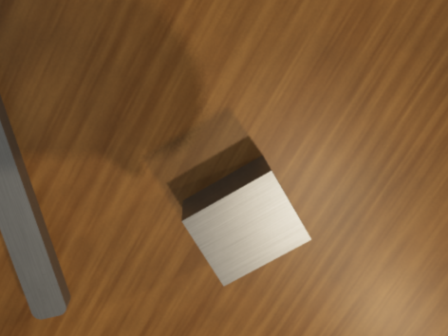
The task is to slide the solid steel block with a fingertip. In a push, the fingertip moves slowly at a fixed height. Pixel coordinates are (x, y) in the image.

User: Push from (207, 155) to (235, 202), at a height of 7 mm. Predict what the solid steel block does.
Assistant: It slides along with almost no turn.
